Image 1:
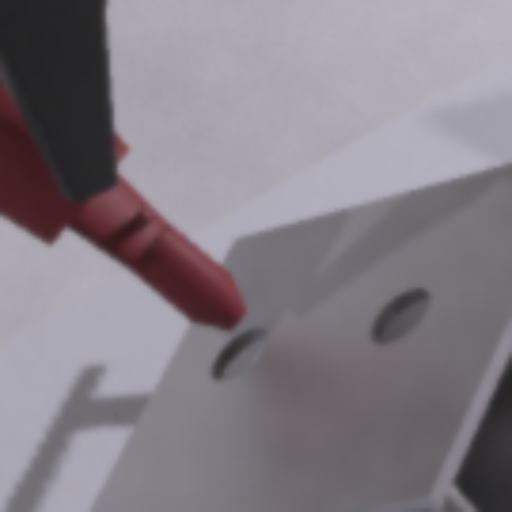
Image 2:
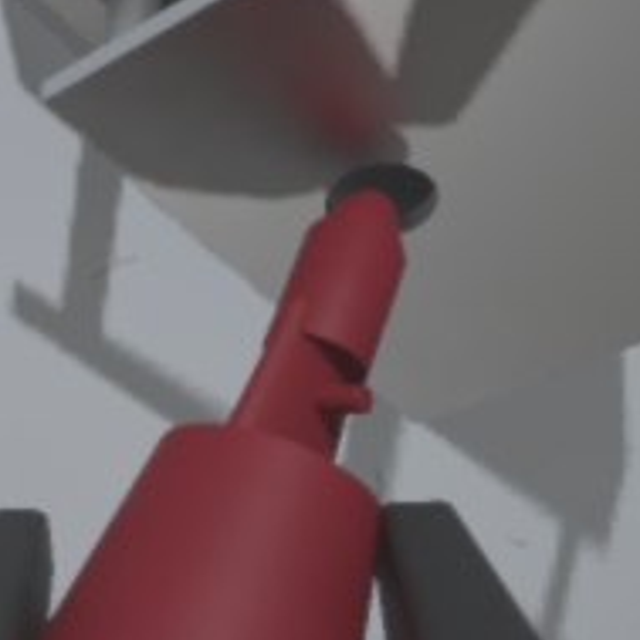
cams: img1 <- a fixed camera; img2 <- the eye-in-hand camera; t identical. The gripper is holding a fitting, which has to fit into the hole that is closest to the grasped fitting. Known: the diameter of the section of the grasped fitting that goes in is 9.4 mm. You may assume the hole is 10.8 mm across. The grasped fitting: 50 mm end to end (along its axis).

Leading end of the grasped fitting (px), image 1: (239, 321)
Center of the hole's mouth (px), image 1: (239, 354)
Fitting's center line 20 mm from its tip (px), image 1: (136, 235)
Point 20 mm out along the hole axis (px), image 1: (156, 264)
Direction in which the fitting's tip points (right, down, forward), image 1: [0.77, 0.63, -0.09]
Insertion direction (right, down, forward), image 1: [0.65, 0.71, 0.26]
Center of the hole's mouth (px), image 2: (381, 202)
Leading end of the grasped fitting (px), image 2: (372, 204)
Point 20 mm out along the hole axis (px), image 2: (402, 377)
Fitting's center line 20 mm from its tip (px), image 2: (304, 389)
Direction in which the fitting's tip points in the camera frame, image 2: [0.34, -0.84, 0.42]
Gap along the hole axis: 3.3 mm
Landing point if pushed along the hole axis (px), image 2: (369, 177)
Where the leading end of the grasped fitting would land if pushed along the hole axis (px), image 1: (252, 335)
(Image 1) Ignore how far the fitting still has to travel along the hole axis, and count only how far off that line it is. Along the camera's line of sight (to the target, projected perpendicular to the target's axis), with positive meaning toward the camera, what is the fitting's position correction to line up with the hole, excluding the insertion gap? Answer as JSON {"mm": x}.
{"mm": 1.7}
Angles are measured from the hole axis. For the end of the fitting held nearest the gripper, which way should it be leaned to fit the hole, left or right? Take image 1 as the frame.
right
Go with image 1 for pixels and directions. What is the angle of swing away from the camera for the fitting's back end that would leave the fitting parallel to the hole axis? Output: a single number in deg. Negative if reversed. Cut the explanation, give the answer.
-21
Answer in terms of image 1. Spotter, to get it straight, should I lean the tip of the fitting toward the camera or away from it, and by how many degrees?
Away from the camera, 21°
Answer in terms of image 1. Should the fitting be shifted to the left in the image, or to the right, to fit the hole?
It should be shifted to the left.
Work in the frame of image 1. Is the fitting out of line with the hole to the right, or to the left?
right
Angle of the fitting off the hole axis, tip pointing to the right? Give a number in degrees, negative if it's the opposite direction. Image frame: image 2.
22
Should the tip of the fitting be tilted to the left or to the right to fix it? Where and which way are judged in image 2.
The tip should be tilted to the left.
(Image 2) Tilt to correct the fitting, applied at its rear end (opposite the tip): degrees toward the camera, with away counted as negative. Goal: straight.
3°
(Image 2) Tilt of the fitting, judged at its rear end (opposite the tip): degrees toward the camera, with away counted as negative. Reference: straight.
-3°
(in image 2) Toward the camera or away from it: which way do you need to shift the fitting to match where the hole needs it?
Away
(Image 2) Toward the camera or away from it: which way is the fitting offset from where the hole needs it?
Toward
